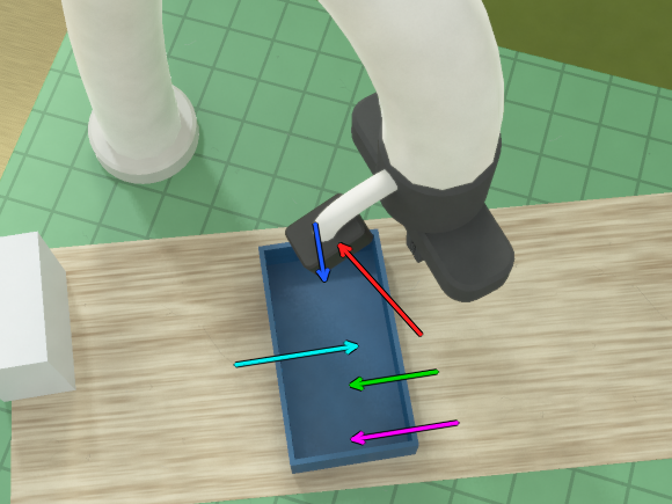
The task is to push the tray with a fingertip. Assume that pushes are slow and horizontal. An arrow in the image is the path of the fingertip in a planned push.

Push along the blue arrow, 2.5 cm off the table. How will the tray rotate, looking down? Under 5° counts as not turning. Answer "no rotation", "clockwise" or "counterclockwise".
no rotation
